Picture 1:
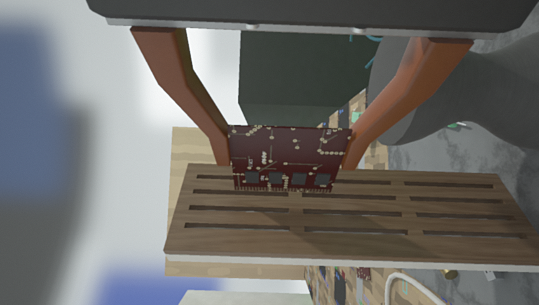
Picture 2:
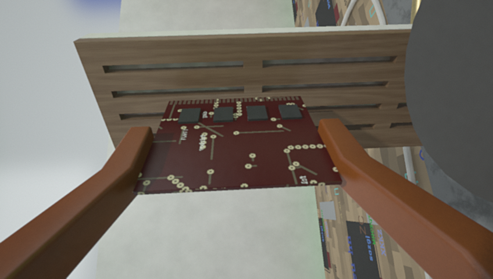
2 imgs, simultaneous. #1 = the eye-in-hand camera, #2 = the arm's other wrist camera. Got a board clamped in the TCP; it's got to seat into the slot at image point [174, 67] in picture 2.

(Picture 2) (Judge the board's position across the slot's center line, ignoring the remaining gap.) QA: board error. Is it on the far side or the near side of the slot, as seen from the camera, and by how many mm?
Far side, 5.9 mm
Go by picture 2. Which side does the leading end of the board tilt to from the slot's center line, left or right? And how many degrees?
0 degrees
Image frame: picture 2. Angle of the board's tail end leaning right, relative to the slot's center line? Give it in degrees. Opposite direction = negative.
0
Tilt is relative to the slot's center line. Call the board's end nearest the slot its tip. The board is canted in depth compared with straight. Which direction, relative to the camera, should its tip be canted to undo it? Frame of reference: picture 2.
Away from the camera
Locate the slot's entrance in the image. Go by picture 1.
(242, 177)
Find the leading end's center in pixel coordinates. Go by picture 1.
(282, 190)
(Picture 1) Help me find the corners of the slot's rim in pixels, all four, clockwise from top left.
(197, 174), (288, 177), (288, 181), (196, 178)
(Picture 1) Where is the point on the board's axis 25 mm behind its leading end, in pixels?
(285, 166)
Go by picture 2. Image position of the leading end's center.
(235, 99)
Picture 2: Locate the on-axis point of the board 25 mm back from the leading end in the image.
(236, 129)
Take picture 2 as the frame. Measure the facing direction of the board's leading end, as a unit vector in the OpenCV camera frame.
[-0.06, -0.59, 0.80]
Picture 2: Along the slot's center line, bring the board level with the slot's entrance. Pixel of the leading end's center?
(235, 93)
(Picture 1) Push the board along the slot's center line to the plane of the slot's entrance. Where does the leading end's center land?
(282, 196)
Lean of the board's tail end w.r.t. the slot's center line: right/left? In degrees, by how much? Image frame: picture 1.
0 degrees
